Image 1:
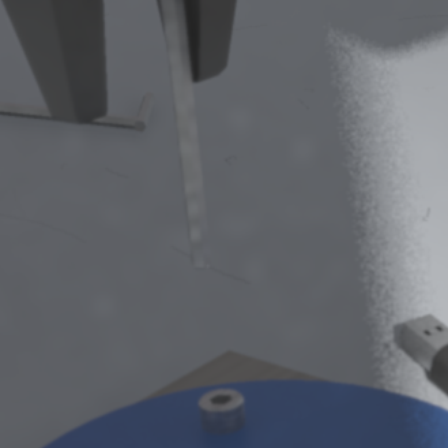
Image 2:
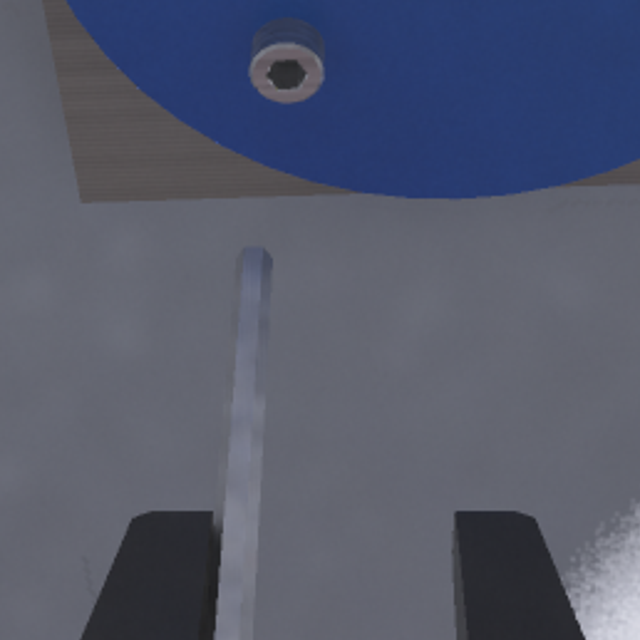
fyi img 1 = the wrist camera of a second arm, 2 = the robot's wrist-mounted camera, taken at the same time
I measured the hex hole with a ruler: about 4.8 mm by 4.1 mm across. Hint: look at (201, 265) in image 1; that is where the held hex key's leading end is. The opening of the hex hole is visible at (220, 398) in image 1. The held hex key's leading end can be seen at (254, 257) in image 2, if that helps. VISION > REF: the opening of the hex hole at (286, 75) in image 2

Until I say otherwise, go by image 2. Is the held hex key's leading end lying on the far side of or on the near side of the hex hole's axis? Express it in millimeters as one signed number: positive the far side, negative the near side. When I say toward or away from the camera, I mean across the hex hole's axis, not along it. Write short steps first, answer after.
Image 2: tip at (254, 257), hex hole at (286, 75)
Image 1: tip at (201, 265), hex hole at (220, 398)
Let g be the gap along the axis, d the offset away from image 2's camera, and s the offset to the right in image 2
s ≈ -2.4 mm
In image 2 it looks 19.1 mm out along the axis: 0.59 g + 0.8 d + 0.01 s = 19.1
In image 1 it looks 25.4 mm out along the axis: 0.88 g + 0.37 d - 0.28 s = 25.4
Solving: g = 26.2 mm, d = 4.6 mm
So: 4.6
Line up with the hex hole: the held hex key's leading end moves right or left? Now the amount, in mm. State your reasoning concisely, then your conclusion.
Tip at (254, 257), hex hole at (286, 75)
Gap along the axis ≈ 26.1 mm
Pushed straight in, it lands at (264, 104)
Its miss has a component of 20.2 px left
Scale that way ≈ 8.5 px/mm
Offset = 20.2 / 8.5 = 2.4 mm
So: 2.4 mm right
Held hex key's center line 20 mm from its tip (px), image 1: (190, 161)
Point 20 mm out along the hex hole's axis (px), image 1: (210, 305)
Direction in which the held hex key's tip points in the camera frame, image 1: [0.17, 0.86, 0.49]
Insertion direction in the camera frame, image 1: [0.17, 0.86, 0.49]
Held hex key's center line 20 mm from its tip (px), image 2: (244, 405)
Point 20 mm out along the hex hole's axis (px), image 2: (281, 187)
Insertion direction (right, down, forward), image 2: [0.00, -0.58, 0.82]
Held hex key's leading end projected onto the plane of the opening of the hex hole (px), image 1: (215, 387)
